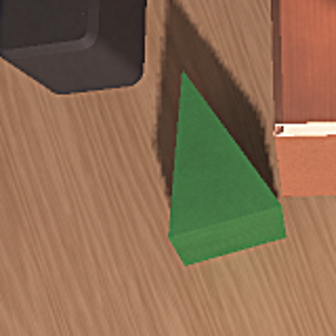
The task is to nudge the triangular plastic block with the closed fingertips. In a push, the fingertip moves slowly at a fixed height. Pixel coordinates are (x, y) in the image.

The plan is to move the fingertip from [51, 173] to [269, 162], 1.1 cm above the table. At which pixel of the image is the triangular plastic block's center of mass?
[217, 188]

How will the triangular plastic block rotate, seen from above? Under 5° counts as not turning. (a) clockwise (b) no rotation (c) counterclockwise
a
